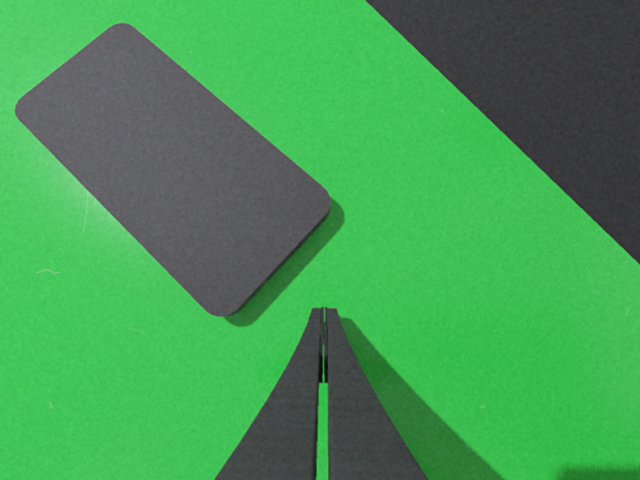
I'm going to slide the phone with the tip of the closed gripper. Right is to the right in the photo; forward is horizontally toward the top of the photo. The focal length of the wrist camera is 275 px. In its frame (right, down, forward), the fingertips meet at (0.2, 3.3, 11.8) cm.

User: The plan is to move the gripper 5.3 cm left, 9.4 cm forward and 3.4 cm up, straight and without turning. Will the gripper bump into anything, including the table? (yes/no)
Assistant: no
